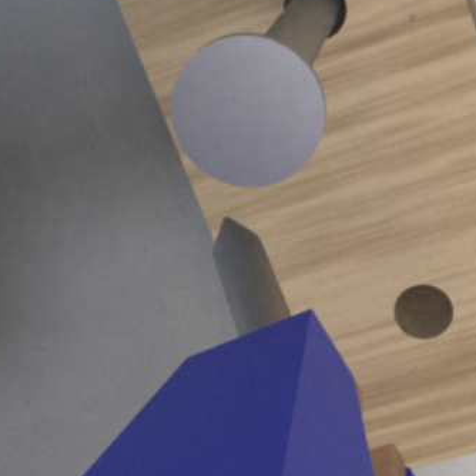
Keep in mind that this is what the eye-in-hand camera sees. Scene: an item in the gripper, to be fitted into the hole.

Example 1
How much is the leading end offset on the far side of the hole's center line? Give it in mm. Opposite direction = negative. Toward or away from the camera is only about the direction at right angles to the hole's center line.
-7.7
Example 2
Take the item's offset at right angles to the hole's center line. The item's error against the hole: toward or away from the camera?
Toward
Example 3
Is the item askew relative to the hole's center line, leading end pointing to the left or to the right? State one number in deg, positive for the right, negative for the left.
-19
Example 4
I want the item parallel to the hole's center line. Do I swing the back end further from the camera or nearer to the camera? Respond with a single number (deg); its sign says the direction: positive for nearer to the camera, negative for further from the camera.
1
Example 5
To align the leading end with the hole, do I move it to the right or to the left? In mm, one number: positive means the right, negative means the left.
21.2
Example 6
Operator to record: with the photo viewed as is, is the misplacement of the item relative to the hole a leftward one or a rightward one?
Leftward
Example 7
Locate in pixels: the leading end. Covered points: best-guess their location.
(226,219)
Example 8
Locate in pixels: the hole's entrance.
(423,312)
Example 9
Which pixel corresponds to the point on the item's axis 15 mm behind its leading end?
(253,292)
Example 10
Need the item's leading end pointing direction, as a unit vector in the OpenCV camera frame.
[-0.21, -0.41, 0.89]
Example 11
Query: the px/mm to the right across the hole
9.7
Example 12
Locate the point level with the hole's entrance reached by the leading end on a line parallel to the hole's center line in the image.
(241,191)
